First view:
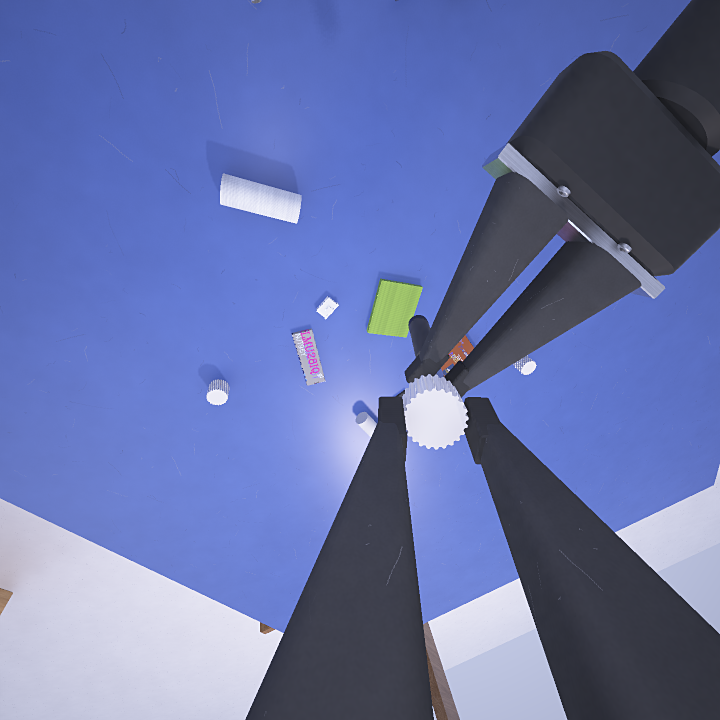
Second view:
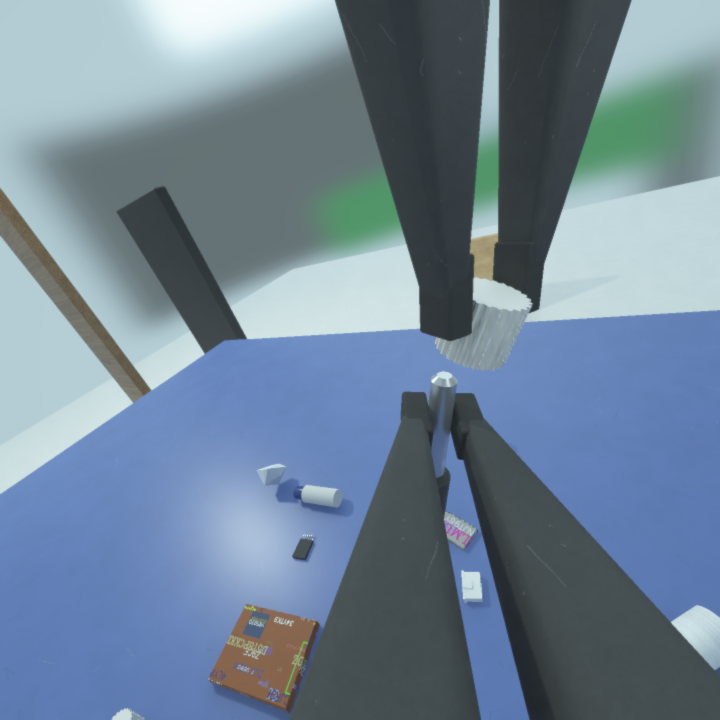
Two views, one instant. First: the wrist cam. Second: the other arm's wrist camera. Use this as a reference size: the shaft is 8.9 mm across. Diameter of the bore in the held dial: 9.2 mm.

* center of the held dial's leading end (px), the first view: (430, 401)
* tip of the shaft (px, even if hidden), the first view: (441, 398)
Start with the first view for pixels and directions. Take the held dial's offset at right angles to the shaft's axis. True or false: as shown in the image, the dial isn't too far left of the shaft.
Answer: False
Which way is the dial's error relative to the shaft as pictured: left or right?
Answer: Left
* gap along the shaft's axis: 9.4 mm
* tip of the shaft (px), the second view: (444, 375)
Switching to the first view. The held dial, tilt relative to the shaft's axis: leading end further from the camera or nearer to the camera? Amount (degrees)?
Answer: further, 11°
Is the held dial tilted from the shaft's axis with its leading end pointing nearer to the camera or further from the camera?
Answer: further
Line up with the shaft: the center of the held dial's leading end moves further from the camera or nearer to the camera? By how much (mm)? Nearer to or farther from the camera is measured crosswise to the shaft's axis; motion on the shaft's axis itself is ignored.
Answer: further, 5.5 mm
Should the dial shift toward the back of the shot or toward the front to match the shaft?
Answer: Toward the back
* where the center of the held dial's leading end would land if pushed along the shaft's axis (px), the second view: (465, 374)
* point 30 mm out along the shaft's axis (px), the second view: (455, 288)
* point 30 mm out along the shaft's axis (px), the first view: (454, 438)
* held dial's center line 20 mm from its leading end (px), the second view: (491, 294)
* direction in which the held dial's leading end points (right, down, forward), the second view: [-0.14, 0.81, 0.56]
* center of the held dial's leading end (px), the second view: (469, 349)
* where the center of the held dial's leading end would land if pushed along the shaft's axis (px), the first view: (427, 390)
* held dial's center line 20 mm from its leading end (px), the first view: (435, 419)
